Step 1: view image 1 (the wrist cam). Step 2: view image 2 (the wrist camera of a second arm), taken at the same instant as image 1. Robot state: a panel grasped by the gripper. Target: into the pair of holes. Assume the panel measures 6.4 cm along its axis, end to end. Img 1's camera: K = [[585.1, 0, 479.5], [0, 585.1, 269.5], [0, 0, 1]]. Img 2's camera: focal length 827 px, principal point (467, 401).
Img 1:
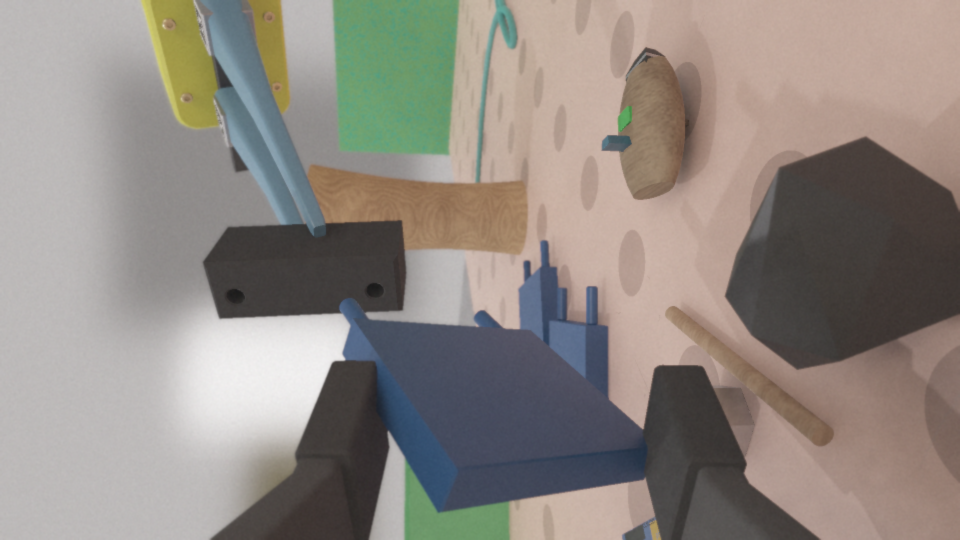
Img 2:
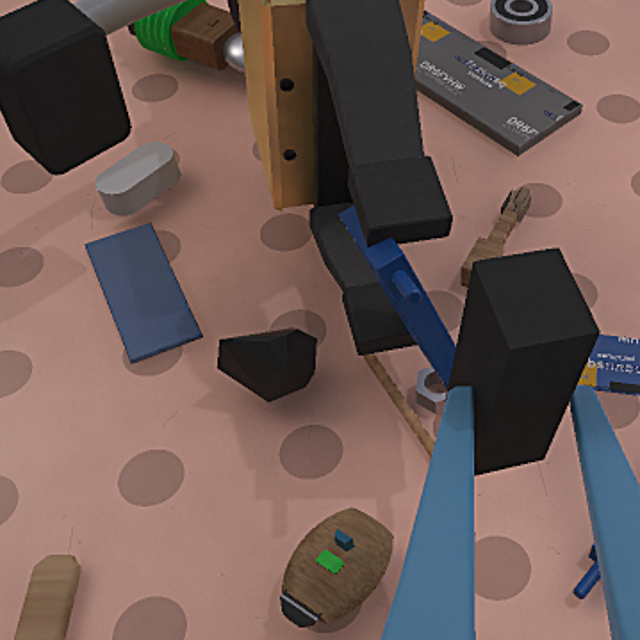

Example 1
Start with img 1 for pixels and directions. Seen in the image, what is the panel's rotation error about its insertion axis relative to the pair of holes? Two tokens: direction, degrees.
clockwise 24

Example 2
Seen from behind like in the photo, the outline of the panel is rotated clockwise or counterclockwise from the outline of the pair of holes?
clockwise

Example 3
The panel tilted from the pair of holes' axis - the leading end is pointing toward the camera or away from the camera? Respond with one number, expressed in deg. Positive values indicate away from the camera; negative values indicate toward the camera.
9

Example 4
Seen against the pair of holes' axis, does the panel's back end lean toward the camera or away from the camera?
toward

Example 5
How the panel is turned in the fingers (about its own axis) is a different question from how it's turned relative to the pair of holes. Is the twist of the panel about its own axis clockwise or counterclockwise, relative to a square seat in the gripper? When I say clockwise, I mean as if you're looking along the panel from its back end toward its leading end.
clockwise

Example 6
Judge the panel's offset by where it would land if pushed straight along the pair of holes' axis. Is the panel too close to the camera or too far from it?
Too close

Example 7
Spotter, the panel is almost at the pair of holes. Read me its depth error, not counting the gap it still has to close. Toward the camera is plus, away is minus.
+14 mm

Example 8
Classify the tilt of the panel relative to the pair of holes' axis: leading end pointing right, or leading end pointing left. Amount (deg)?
left, 25°

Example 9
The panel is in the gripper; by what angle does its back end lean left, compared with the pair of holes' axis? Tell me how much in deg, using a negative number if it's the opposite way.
-25
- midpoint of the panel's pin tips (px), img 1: (418, 310)
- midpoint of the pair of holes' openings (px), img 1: (305, 294)
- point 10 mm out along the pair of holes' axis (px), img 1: (298, 313)
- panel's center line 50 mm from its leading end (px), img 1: (522, 427)
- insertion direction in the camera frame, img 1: [-0.06, -0.50, 0.86]
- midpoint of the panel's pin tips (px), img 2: (445, 352)
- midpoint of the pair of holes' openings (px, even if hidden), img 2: (499, 326)
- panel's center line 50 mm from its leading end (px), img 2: (397, 284)
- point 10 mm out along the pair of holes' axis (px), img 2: (486, 295)
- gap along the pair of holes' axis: 18 mm
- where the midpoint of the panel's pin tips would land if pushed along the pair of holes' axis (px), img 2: (465, 403)
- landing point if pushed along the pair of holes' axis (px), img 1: (420, 276)

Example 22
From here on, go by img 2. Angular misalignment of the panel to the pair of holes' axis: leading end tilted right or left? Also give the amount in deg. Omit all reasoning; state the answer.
right, 9°
